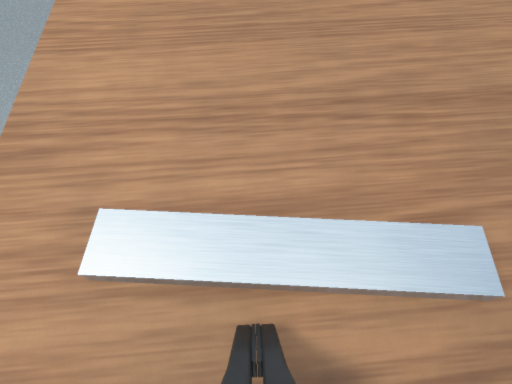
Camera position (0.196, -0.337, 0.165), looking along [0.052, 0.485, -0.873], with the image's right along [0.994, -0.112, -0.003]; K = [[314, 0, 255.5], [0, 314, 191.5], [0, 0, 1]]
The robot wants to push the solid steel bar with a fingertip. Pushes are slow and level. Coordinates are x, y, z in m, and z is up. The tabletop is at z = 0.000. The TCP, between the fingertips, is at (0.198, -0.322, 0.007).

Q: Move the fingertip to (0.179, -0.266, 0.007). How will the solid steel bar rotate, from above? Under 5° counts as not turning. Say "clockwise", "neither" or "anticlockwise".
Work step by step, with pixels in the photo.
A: The push goes from (255, 330) to (209, 223).
In the photo, it goes mostly up.
The center of mass is at (286, 253).
The push's line passes left of the center of mass.
Pushing up, left of the center of mass, turns it clockwise.
Answer: clockwise

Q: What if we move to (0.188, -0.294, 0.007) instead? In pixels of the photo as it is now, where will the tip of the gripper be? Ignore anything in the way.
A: (231, 272)
